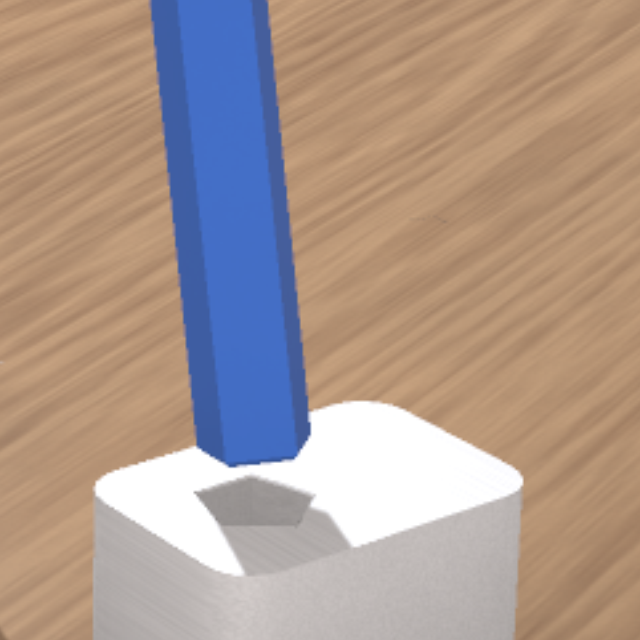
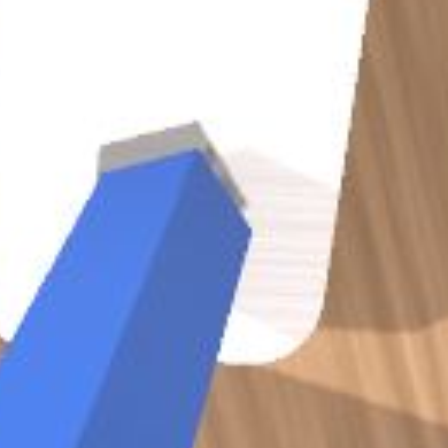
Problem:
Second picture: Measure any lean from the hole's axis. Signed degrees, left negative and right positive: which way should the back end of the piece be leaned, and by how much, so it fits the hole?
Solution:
+11°

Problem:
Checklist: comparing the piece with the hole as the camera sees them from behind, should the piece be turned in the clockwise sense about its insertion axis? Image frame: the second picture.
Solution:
Yes

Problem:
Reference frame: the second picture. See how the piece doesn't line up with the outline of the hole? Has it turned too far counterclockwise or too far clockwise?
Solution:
counterclockwise

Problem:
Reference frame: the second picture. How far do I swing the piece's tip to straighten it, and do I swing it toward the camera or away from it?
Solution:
3°, toward the camera

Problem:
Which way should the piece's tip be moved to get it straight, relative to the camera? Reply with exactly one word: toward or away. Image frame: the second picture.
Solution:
toward
